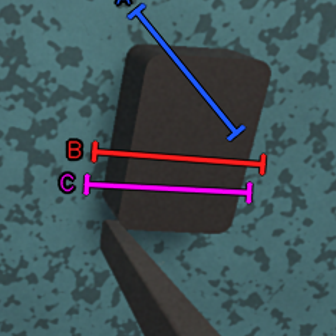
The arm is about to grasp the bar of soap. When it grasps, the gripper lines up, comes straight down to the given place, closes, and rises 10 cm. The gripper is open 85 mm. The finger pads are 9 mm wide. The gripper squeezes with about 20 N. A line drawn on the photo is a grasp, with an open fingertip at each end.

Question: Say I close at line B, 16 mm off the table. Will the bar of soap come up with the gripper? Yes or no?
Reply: Yes
